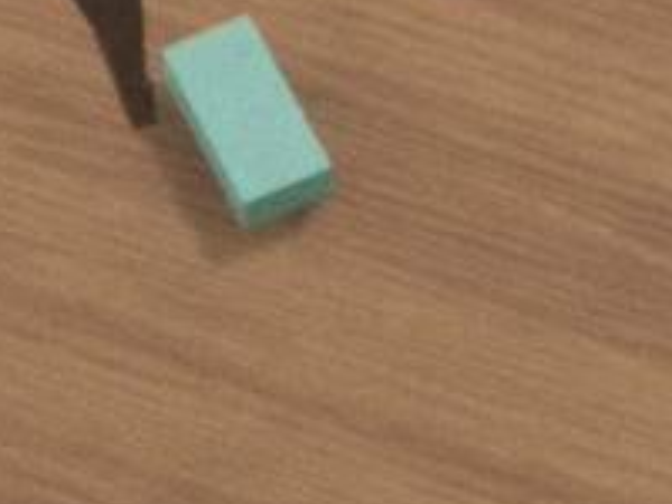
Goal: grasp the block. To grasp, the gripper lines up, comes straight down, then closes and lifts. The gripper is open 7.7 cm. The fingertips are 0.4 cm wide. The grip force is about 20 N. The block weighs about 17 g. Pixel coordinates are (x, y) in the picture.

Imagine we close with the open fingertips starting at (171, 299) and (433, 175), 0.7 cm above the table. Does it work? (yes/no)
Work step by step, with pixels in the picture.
Way in: clear.
Between the pads: nothing. They close 0.9 cm to the side of it.
Answer: no
